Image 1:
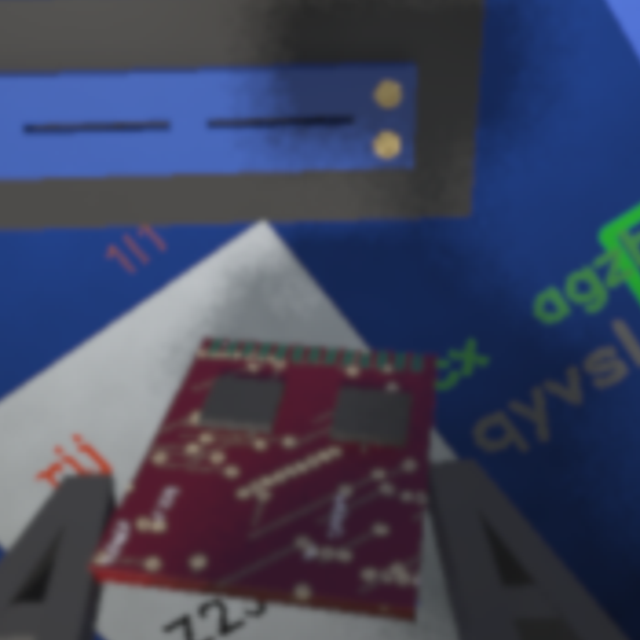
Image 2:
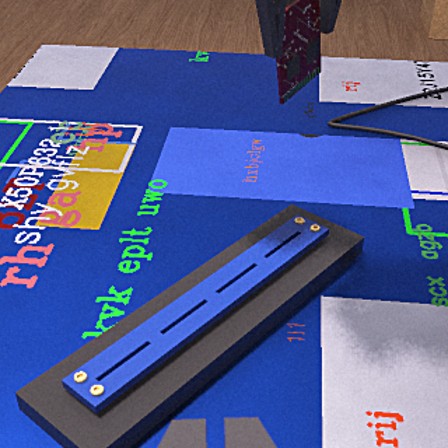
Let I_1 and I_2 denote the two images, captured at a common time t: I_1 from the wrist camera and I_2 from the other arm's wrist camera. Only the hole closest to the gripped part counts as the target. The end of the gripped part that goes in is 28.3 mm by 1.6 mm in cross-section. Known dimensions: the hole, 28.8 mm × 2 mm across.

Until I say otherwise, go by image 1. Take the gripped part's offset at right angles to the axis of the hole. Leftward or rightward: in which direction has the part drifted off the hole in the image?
Rightward
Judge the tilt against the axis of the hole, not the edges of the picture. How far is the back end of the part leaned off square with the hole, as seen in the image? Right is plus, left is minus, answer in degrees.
-12°
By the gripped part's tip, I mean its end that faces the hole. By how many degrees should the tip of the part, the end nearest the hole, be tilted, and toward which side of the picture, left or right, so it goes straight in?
12° to the left
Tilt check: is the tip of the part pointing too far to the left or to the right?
right
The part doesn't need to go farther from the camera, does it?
No, it doesn't.
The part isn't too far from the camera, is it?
Yes, it is.
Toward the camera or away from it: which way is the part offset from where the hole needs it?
Away
